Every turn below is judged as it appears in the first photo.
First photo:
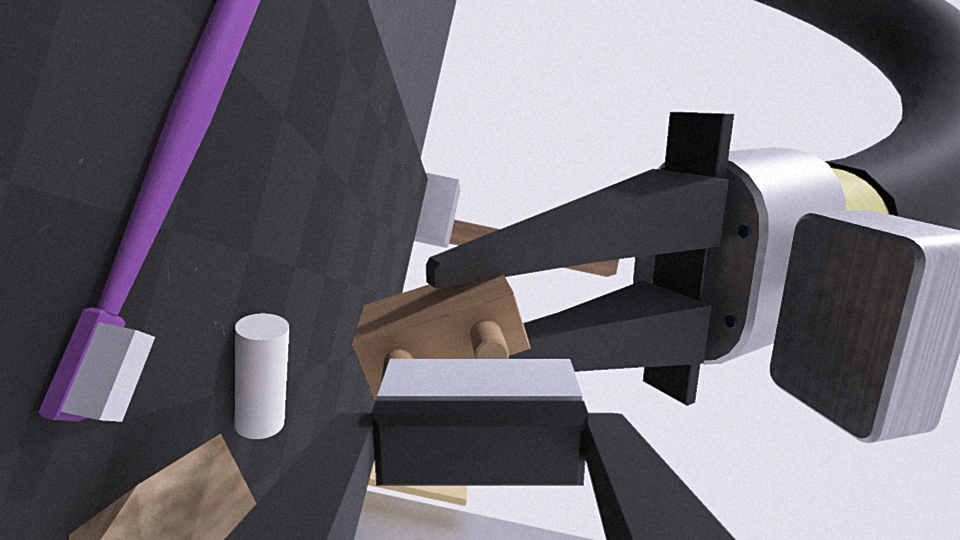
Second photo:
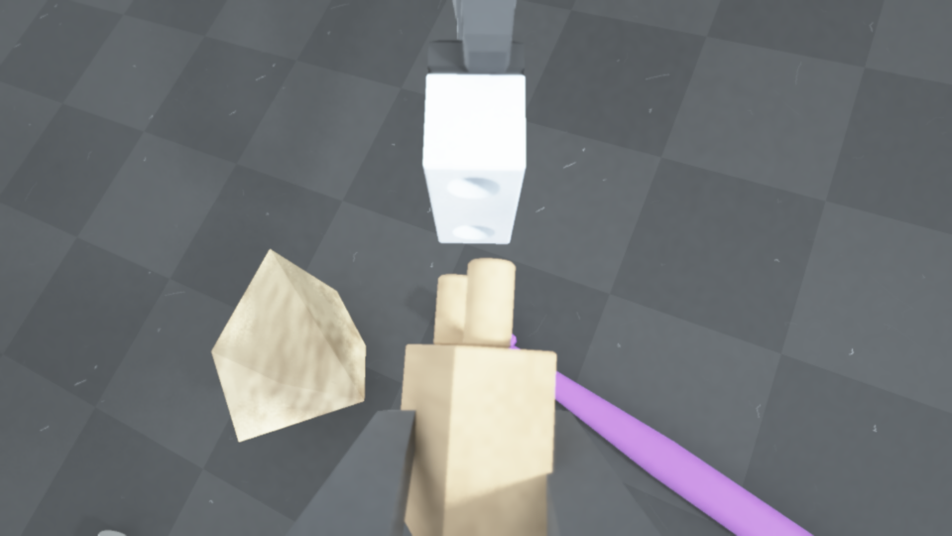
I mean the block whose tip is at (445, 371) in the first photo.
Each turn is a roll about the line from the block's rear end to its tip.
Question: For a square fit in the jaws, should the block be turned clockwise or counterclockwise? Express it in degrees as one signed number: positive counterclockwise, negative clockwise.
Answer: -17
